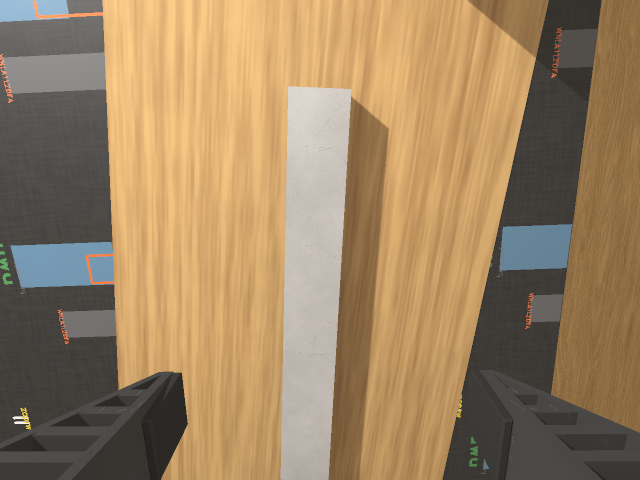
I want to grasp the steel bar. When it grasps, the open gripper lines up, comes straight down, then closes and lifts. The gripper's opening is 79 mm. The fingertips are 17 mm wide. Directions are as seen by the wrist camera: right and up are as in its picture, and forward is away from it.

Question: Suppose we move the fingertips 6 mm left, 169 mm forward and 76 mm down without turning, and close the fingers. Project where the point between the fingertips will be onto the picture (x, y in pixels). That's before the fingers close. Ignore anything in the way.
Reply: [314, 402]

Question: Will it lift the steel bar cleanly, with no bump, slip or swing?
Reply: No.

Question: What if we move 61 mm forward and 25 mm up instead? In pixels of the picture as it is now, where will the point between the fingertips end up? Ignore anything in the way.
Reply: [323, 283]

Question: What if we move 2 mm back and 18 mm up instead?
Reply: [324, 335]

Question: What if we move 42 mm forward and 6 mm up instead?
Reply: [324, 337]

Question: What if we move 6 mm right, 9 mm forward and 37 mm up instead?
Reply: [345, 263]
